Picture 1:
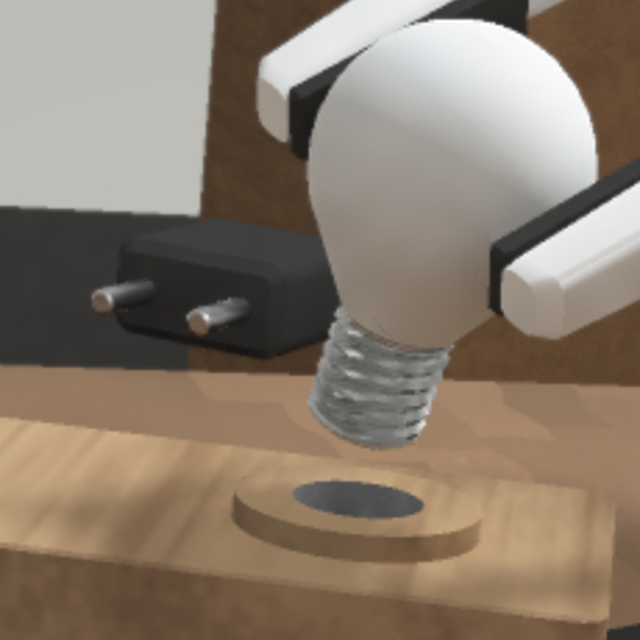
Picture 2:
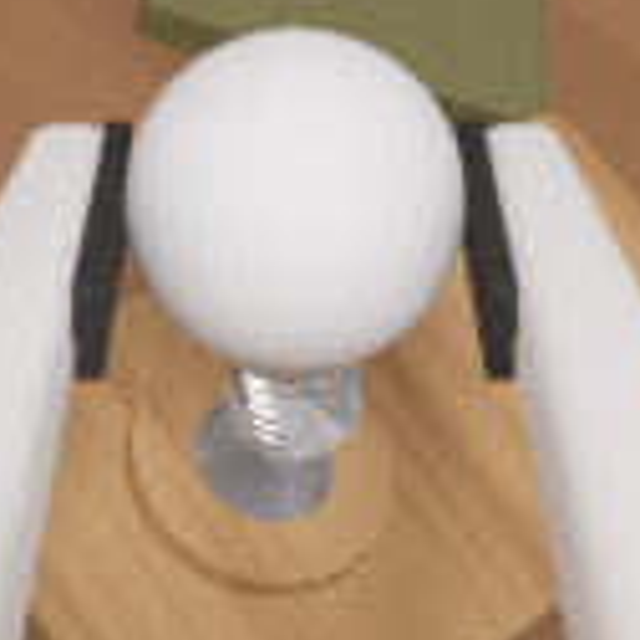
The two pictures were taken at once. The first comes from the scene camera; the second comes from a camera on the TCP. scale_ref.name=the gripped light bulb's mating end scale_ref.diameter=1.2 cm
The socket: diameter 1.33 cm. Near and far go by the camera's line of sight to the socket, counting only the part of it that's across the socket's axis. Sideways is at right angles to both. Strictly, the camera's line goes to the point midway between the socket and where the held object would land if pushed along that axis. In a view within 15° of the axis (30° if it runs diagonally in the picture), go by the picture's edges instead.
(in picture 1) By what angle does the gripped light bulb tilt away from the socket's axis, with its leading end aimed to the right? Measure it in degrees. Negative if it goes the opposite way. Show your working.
Leading end at (362, 419)
30 mm back along its center line: (460, 144)
If it were straight, that would be at (395, 108)
The difference has a component of 67.4 px to the right
At about 10.76 px/mm, that's 67.4 / 10.76 = 6.3 mm
Its rear end leans asin(6.3 / 30) = 12° that way, so its leading end points to the left
Answer: -12
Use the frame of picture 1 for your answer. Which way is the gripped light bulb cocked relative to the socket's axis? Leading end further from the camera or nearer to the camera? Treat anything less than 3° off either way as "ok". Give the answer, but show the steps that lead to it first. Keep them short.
If it were straight, the gripped light bulb would be seen about 76° from end-on
It's seen about 62° from end-on
Its rear end leans 76 - 62 = 14° nearer to the camera, so its leading end points further from the camera
Answer: Further
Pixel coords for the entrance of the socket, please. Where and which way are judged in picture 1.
(358, 499)
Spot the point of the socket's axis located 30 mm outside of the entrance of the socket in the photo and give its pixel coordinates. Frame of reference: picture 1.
(390, 196)
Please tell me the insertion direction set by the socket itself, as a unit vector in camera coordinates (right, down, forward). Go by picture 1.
[-0.09, 0.92, 0.37]
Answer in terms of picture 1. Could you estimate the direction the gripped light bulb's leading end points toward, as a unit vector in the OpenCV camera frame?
[-0.28, 0.75, 0.59]
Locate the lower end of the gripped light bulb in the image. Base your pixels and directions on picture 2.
(294, 407)
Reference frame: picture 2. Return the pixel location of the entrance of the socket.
(264, 457)
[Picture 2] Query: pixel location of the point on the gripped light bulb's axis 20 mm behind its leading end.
(294, 262)
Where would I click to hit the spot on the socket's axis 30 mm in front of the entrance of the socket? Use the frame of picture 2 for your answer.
(382, 271)
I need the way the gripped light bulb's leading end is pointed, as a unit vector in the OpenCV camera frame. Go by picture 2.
[0.00, 0.66, 0.75]
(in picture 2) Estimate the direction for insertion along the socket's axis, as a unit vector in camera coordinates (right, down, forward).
[-0.33, 0.59, 0.74]
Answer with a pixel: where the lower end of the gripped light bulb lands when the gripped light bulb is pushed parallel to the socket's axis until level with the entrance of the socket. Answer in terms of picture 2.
(265, 453)
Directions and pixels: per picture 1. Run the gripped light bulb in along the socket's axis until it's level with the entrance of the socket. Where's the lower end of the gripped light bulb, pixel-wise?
(354, 499)
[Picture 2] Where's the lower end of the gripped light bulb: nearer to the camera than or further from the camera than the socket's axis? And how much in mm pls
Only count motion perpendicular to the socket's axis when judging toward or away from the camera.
0.4 mm further
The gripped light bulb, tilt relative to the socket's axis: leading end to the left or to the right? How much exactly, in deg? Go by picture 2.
18° right
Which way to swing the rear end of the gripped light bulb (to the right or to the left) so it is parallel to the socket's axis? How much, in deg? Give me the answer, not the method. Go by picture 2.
18° right
